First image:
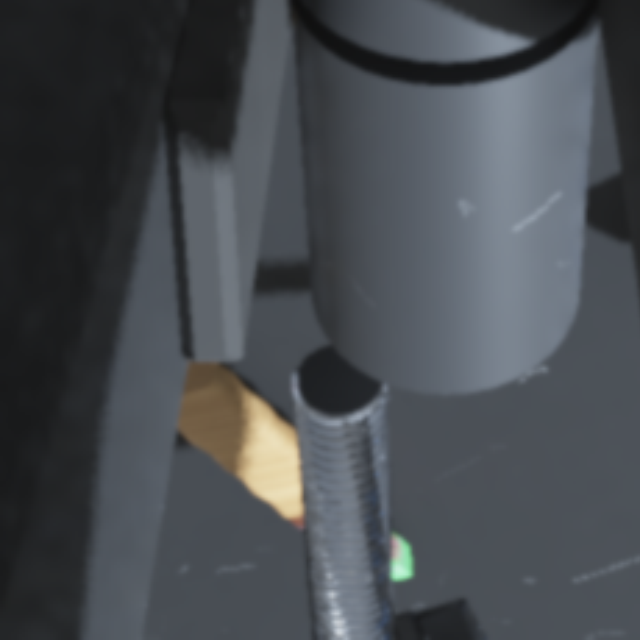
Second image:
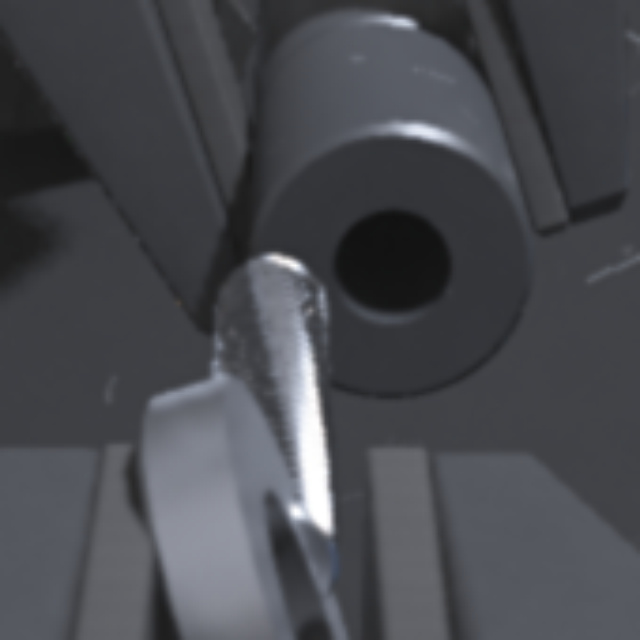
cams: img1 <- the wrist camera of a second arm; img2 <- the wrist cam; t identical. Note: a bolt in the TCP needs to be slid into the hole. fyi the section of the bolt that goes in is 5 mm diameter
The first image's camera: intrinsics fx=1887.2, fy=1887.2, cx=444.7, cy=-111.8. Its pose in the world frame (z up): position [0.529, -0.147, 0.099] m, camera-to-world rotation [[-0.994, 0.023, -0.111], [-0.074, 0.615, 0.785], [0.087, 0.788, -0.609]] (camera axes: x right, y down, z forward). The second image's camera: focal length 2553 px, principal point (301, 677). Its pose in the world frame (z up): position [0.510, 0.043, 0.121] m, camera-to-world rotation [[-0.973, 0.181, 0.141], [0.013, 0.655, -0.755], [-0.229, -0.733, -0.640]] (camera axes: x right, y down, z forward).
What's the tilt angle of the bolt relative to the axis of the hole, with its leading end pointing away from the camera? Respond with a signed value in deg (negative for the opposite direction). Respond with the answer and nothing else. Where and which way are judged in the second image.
0
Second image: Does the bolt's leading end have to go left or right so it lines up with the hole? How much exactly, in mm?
Right, 5.7 mm
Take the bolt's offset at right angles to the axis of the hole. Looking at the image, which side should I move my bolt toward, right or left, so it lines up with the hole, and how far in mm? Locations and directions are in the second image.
Right, 5.7 mm
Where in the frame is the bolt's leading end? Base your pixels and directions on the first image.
(339, 379)
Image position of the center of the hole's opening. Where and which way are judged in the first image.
(445, 288)
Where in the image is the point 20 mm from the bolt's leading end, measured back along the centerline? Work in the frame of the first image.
(351, 593)
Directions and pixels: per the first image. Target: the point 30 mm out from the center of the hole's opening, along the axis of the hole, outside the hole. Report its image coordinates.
(445, 611)
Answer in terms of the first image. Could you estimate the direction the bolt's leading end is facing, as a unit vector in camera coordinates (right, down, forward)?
[0.00, -0.78, -0.62]
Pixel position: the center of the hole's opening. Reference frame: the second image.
(392, 267)
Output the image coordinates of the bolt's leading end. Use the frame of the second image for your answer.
(271, 307)
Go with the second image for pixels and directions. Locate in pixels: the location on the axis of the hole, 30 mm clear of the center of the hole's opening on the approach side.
(425, 523)
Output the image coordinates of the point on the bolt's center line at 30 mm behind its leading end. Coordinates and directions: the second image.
(269, 589)
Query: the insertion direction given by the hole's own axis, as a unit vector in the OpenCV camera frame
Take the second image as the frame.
[-0.01, -0.45, 0.89]
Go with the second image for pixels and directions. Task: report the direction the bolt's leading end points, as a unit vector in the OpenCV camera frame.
[-0.01, -0.45, 0.89]
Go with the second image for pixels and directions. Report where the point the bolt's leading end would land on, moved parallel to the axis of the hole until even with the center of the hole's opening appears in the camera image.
(271, 271)
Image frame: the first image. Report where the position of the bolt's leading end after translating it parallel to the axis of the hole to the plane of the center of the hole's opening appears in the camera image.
(335, 314)
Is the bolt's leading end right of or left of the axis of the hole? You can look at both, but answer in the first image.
Left
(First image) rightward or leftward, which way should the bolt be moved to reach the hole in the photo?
rightward
